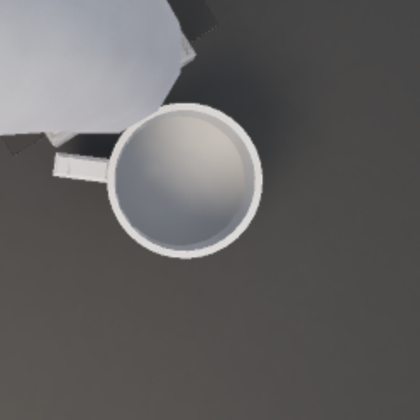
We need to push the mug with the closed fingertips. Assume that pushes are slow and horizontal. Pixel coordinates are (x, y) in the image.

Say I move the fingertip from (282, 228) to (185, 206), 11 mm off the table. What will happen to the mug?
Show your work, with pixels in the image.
In the image, it goes mostly left.
The center of mass is at (170, 179).
The push's line passes below the center of mass.
Pushing left, below the center of mass, turns it clockwise.
Answer: It slides, and turns clockwise by about 25° (seen from above).
